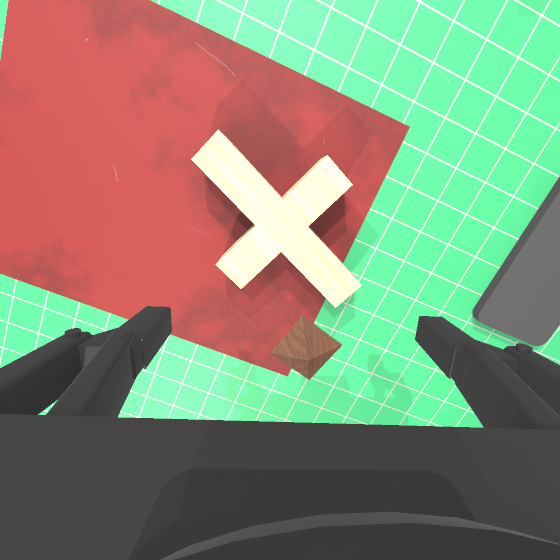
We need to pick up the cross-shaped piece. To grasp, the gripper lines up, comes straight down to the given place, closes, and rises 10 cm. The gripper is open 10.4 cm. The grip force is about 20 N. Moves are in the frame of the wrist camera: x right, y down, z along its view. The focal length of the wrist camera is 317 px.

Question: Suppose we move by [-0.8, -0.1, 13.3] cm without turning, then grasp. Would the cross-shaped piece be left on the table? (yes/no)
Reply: yes

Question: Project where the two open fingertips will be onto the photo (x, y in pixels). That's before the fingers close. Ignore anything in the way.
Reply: [216, 297] and [339, 302]

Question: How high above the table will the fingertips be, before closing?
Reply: 1.8 cm
